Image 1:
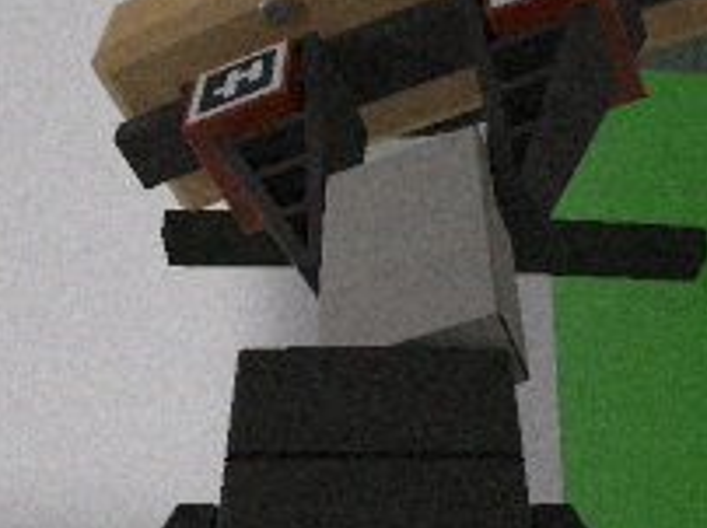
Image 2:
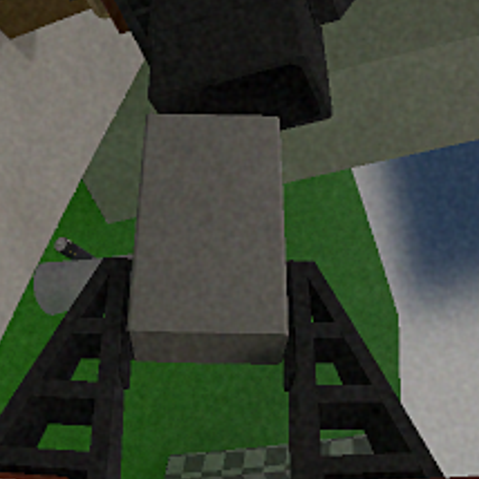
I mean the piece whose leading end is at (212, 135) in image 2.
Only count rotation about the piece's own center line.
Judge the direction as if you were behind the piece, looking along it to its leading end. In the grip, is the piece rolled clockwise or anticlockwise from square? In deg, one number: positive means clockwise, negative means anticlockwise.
0
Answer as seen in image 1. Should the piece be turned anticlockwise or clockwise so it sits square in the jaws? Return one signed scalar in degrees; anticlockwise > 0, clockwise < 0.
0
